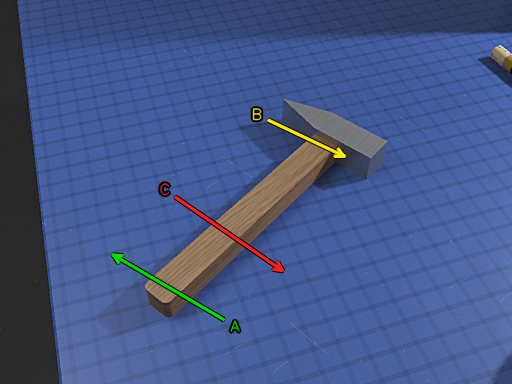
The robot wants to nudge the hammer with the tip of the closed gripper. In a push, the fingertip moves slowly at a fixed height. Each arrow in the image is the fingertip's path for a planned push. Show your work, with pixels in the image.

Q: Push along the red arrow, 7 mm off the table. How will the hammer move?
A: Center of mass: (327, 147)
Path: (175, 197) to (282, 270)
Looking along the push, its line passes 118 mm right of the center of mass.
Pushing on the right turns it counterclockwise.
Answer: It slides, and turns counterclockwise by about 30° (seen from above).
